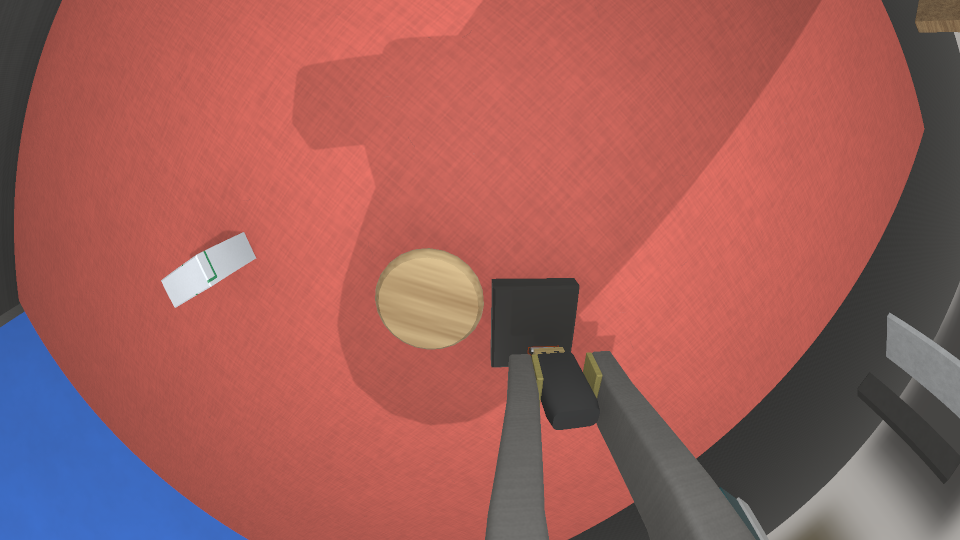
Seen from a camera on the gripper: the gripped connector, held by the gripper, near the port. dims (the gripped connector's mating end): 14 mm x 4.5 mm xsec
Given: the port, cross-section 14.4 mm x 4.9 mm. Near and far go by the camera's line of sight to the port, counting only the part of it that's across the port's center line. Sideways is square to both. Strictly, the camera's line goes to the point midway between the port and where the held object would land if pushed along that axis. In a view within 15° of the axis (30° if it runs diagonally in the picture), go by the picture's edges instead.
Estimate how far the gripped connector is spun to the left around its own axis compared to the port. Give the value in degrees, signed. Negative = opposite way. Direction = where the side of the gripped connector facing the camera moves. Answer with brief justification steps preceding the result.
Across its tip, its midline runs from (533, 352) to (561, 350)
Matched to the port, that would run from (533, 352) to (561, 350)
So it's rolled about 0°
So: 0

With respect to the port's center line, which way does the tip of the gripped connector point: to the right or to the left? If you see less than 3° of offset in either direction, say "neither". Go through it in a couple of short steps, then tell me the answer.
Tip at (547, 351)
30 mm back along its center line: (564, 390)
If it were straight, that would be at (561, 391)
The difference has a component of 3.2 px to the right
At about 2.51 px/mm, that's 3.2 / 2.51 = 1.3 mm
Its tail end leans asin(1.3 / 30) = 2° that way, so its tip points to the left
So: neither

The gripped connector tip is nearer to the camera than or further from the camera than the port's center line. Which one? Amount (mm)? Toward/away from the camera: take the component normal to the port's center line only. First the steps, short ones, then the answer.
Tip at (547, 351), port at (543, 351)
Gap along the axis ≈ 4.5 mm
Pushed straight in, it lands at (545, 346)
Its miss has a component of 3.8 px nearer to the camera
Scale that way ≈ 1.68 px/mm
Offset = 3.8 / 1.68 = 2.3 mm
So: Nearer, 2.3 mm

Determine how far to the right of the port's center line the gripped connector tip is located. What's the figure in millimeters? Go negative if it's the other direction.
+2.0

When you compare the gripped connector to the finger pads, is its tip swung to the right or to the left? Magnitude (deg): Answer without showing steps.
Left, 4°
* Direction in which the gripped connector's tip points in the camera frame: [-0.06, -0.33, 0.94]
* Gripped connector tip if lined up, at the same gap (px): (544, 356)
